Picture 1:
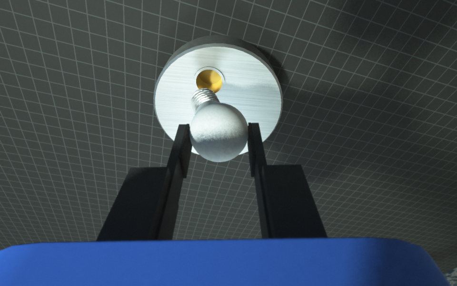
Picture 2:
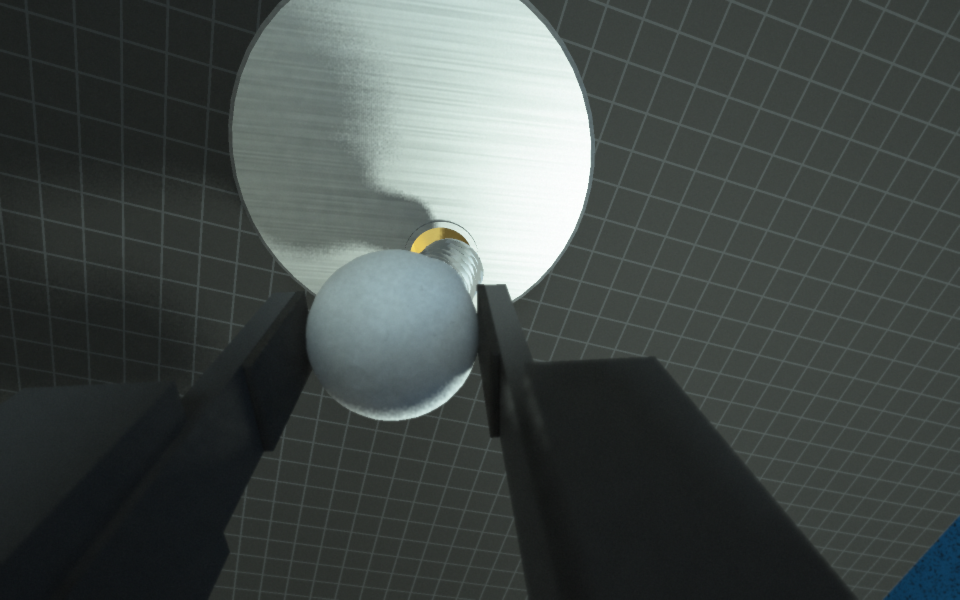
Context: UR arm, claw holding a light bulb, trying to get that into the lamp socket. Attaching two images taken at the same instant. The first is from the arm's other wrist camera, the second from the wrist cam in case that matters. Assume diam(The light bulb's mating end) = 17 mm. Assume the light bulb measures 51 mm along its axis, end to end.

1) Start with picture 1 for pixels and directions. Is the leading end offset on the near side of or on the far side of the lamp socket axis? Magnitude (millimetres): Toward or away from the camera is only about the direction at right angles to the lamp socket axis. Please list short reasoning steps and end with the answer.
Picture 1: leading end at (203, 99), lamp socket at (209, 82)
Picture 2: leading end at (451, 269), lamp socket at (441, 258)
Let g be the gap along the axis, d the offset away from picture 1's camera, and s the offset to the right in picture 1
s ≈ -2.2 mm
In picture 1 it looks 11.1 mm out along the axis: 0.41 g + 0.91 d + 0.02 s = 11.1
In picture 2 it looks 2.9 mm out along the axis: 0.31 g - 0.94 d - 0.13 s = 2.9
Solving: g = 19.3 mm, d = 3.6 mm
Final answer: far side, 3.6 mm

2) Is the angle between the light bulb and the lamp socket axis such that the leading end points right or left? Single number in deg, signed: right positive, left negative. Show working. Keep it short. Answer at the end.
Leading end at (203, 99)
50 mm back along its center line: (227, 150)
If it were straight, that would be at (195, 152)
The difference has a component of 31.6 px right
At about 2.18 px/mm, that's 31.6 / 2.18 = 14.5 mm
Its back end leans asin(14.5 / 50) = 17° that way, so its leading end points left
Final answer: -17
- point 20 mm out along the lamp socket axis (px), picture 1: (207, 96)
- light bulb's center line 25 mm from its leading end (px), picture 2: (416, 309)
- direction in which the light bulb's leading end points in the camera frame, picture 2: [0.23, -0.38, 0.90]
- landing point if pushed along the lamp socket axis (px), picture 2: (450, 247)
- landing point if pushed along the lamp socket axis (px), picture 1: (205, 86)

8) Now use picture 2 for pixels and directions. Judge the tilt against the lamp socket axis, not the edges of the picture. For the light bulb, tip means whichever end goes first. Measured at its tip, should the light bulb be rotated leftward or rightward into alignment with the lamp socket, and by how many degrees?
Leftward, 17°

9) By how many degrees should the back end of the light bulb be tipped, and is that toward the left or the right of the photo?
17°, toward the right.
